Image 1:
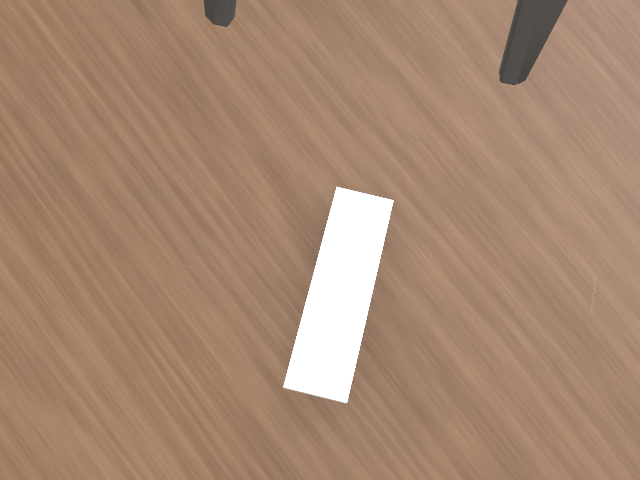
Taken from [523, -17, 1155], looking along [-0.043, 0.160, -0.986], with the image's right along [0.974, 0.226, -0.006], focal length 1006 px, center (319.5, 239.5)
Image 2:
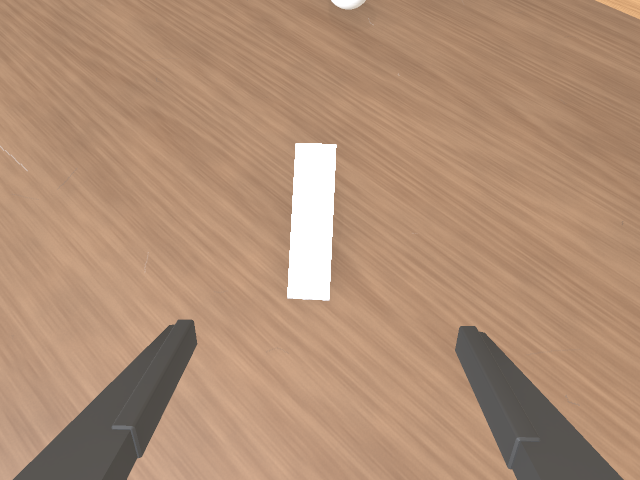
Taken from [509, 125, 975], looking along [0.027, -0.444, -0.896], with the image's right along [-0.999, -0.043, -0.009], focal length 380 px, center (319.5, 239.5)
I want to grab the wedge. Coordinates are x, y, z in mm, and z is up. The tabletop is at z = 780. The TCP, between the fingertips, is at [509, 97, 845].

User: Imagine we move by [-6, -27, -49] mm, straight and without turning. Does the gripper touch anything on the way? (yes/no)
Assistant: no
